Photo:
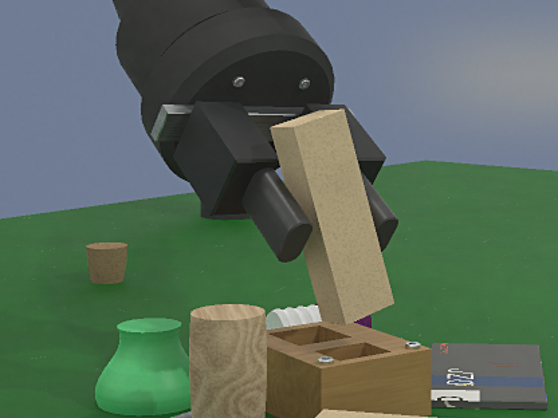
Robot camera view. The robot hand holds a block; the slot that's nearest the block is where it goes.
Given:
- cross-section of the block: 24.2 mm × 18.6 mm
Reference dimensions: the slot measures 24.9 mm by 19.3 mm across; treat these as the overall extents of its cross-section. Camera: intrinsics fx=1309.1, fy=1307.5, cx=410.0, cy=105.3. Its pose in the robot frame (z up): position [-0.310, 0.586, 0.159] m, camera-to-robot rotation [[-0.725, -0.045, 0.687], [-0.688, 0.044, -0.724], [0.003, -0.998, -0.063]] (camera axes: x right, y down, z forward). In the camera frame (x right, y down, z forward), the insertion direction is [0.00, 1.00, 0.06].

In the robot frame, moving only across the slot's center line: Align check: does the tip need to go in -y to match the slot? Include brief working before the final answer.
Move right ≈ -2.1 mm, along [-0.70, -0.72, 0.00]
Move away from the camera ≈ -4.5 mm, along [0.72, -0.70, 0.00]
y: -2.1 × -0.72 + -4.5 × -0.7 = 4.7 mm
Answer: no
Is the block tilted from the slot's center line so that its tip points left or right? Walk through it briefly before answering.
Tip at (358, 312)
50 mm back along its center line: (327, 194)
If it were straight, that would be at (358, 189)
The difference has a component of 30.9 px left
At about 2.5 px/mm, that's 30.9 / 2.5 = 12.4 mm
Its back end leans asin(12.4 / 50) = 14° that way, so its tip points right
Answer: right
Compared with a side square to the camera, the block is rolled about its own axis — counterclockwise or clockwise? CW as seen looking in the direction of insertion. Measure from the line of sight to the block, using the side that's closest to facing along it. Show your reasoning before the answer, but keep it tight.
Across its tip, its midline runs from (333, 323) to (381, 301)
Square to the camera, that would run from (329, 320) to (386, 304)
So it's rolled about 30° counterclockwise
Answer: counterclockwise
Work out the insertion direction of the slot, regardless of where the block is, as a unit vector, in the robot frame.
[0.00, 0.00, -1.00]
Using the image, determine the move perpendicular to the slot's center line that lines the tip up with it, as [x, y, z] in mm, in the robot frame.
[-1.7, 4.7, 0.0]
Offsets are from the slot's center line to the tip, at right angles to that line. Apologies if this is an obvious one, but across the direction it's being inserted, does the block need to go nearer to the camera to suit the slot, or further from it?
nearer
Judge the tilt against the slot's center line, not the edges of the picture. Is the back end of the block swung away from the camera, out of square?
No
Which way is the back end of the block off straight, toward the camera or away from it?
Toward the camera, by 4°.
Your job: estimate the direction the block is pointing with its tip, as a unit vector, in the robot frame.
[-0.12, -0.23, -0.97]
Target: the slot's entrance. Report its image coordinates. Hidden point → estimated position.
(352, 351)
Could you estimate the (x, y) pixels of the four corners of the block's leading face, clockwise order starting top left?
(321, 320), (369, 299), (394, 303), (346, 325)
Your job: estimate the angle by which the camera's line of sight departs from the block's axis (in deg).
74
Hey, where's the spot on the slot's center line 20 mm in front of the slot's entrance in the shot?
(352, 302)
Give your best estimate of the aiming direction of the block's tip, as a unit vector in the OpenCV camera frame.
[0.24, 0.96, 0.14]
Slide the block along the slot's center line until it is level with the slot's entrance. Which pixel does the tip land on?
(358, 348)
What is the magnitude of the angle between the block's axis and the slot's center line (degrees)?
15
